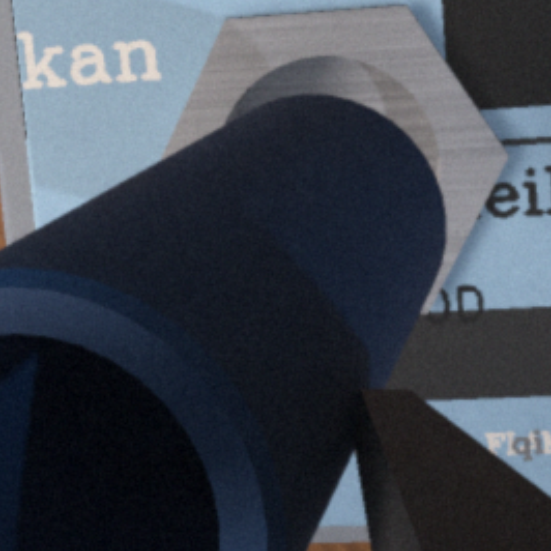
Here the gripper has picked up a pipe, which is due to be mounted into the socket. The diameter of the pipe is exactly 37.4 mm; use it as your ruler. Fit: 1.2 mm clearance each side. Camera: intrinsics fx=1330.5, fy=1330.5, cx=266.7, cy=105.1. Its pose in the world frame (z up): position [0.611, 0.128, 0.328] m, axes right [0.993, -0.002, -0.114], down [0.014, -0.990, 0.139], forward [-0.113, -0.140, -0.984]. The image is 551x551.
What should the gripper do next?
Swing the pipe's back end 7.8° to the right, pivoting on its tip. Move the pipe 2 mm to the left. Then push it straight in.
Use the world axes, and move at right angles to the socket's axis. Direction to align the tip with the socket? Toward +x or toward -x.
-x
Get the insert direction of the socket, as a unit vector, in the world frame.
[0.00, 0.00, -1.00]
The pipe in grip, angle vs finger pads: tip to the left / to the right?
right
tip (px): (315,223)
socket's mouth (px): (327,167)
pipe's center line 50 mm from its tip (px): (216,329)
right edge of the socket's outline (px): (440,169)
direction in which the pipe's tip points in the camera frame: [0.25, -0.14, 0.96]
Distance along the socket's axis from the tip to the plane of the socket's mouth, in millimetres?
Can't tell exactly from nearly end-on: probably 41 to 65 mm. A side view would help.
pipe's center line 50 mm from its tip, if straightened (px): (279,330)
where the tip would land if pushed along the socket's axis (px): (336,164)
